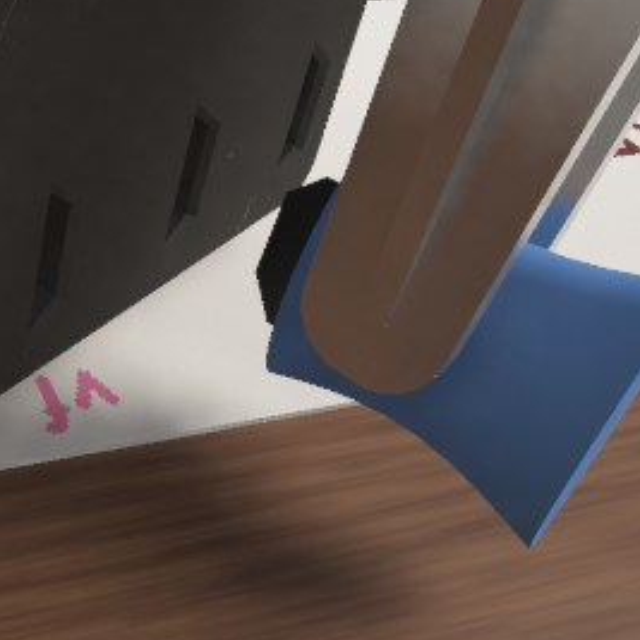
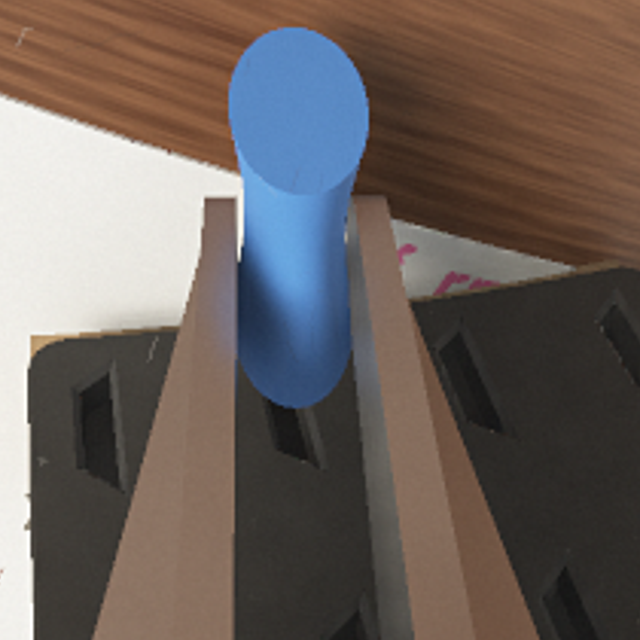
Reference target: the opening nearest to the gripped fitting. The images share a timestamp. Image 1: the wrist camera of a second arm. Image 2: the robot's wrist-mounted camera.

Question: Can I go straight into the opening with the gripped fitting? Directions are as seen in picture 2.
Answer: No. Turn the gripped fitting 9 deg counterclockwise, as seen from its tail end. Then guide it straight in.
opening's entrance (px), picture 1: (192,181)
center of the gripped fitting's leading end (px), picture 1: (275,230)
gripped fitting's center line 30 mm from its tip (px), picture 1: (524,375)
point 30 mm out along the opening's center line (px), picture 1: (414,310)
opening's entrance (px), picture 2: (287,405)
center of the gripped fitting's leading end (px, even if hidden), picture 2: (290,344)
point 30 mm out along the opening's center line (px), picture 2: (293,243)
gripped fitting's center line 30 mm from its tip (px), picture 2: (296,162)
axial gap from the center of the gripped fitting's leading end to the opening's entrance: 12.3 mm
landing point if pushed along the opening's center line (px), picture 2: (288,405)
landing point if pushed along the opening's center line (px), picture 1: (192,181)
